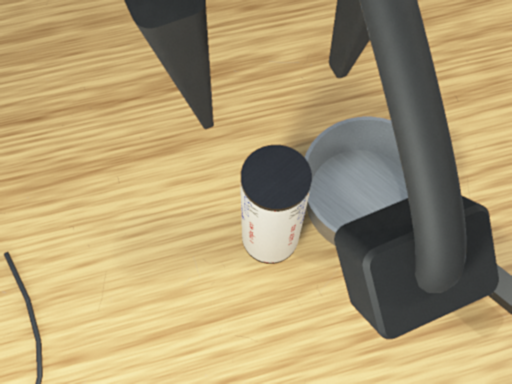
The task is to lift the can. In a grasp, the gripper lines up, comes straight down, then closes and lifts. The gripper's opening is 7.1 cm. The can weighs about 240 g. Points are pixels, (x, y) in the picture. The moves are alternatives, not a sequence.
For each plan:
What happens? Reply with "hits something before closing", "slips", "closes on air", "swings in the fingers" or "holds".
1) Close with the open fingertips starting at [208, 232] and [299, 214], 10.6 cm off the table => hits something before closing
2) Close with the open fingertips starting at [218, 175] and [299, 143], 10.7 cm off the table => slips
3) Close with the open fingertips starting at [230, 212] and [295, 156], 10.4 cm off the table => holds
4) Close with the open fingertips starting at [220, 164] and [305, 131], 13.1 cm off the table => slips
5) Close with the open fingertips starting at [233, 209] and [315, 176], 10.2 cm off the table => holds
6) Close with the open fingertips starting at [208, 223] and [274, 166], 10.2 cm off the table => hits something before closing
